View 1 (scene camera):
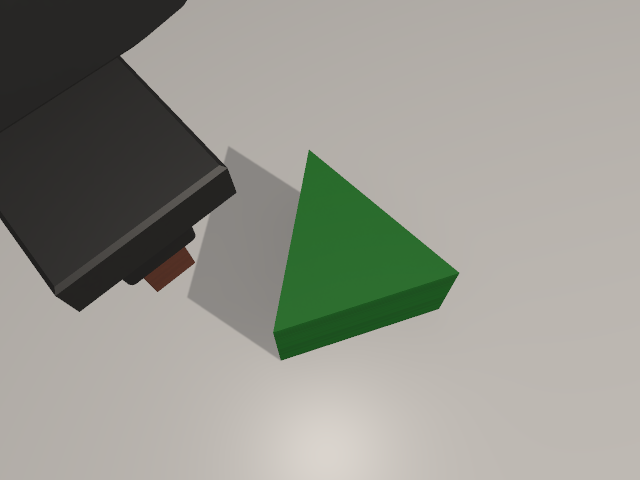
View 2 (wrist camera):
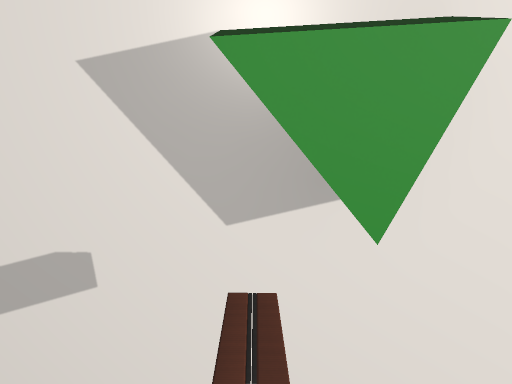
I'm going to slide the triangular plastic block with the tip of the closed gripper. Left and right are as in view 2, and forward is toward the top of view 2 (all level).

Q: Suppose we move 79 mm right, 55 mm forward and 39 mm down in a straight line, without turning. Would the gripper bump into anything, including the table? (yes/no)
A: yes
